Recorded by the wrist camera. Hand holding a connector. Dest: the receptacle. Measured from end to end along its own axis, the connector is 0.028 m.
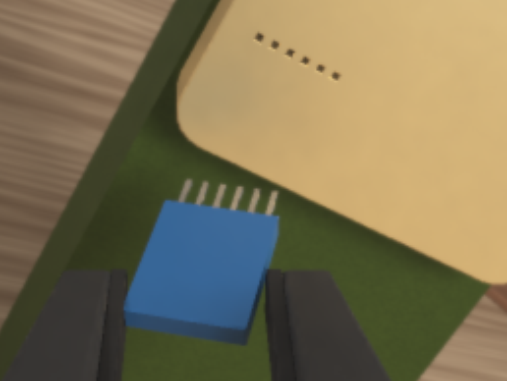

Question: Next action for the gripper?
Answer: Swing the connector's rear end 16 degrees right and 12 degrees to the near side, pivoting on its tip. Turn it 28 degrees clockwise, as seen from its rear end. Shift the connector 12.0 mm right and 14.9 mm to the near side. Then guide it straight in.

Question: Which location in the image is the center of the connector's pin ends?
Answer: (231, 187)

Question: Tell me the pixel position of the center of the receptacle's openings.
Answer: (297, 57)

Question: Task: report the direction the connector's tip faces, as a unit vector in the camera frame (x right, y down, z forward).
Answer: [0.24, -0.68, 0.69]

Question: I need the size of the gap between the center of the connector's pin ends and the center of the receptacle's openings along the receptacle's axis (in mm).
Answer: 8.7

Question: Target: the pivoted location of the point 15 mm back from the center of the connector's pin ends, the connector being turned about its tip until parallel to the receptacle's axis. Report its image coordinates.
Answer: (235, 239)

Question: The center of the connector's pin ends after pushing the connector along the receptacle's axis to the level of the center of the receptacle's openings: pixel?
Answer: (229, 161)

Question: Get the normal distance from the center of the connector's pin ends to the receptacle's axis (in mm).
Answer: 19.1
